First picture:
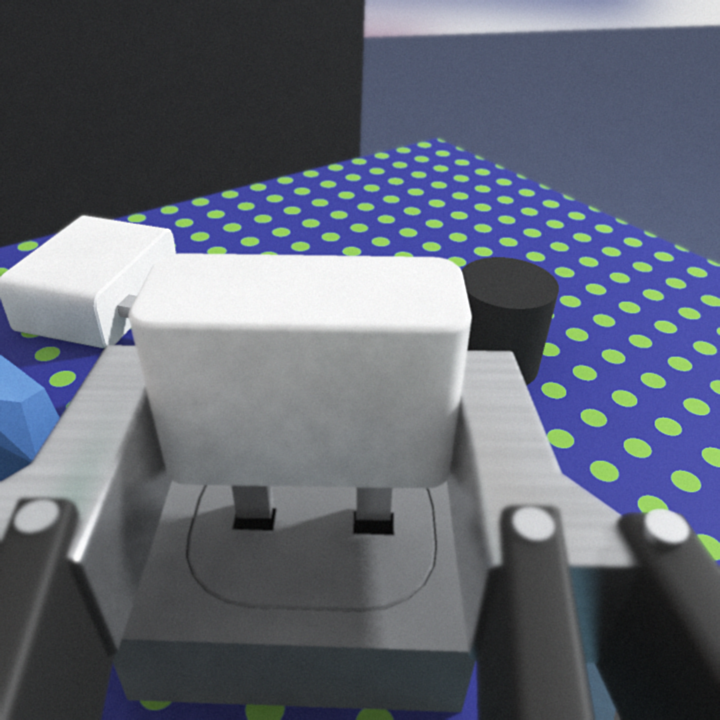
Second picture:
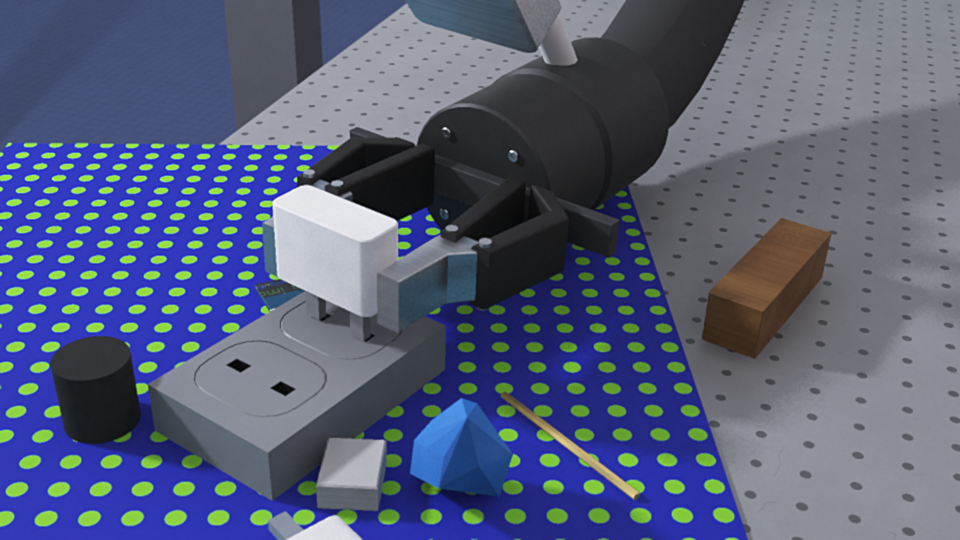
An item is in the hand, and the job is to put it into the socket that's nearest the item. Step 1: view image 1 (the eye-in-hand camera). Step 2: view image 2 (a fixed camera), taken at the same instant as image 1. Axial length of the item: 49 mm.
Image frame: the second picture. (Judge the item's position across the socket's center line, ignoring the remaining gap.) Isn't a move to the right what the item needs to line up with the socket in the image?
Yes
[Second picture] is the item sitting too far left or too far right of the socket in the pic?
too far left
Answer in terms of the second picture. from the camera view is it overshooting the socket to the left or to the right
to the left
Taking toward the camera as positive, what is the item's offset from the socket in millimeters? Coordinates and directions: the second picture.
1.3 mm
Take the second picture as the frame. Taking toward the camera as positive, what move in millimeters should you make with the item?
-1.3 mm
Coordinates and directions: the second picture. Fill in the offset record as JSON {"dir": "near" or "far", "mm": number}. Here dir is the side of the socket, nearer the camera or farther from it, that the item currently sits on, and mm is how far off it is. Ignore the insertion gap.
{"dir": "near", "mm": 1.3}
